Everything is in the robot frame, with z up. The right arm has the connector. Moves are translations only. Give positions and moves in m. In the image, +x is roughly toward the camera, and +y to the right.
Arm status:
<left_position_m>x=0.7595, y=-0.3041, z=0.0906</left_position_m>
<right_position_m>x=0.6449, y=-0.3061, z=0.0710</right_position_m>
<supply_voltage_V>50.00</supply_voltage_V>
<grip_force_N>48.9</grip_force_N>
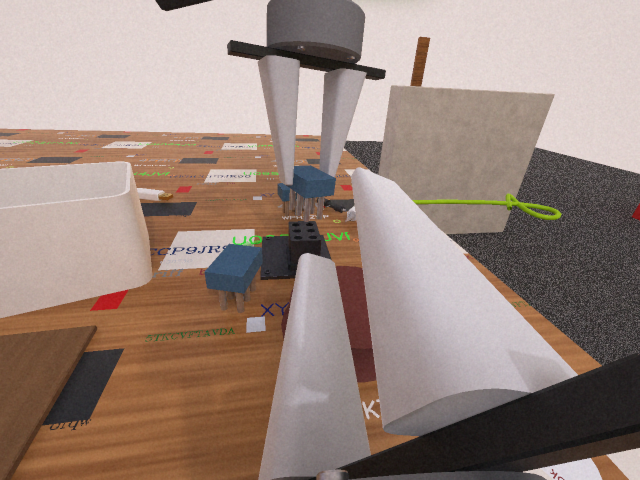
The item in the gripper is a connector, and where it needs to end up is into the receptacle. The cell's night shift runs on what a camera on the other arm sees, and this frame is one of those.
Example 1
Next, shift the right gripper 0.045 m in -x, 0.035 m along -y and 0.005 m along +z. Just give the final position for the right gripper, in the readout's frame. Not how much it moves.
x=0.5999, y=-0.3411, z=0.0760
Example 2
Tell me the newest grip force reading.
48.9 N
